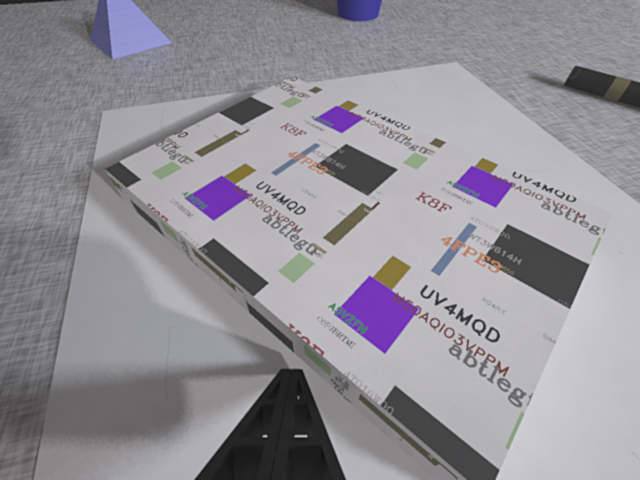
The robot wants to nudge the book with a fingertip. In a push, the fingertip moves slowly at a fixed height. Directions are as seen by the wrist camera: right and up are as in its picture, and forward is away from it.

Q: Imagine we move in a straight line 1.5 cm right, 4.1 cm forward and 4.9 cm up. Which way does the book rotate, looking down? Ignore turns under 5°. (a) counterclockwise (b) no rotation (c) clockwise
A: b

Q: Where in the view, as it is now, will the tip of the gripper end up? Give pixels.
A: (327, 245)
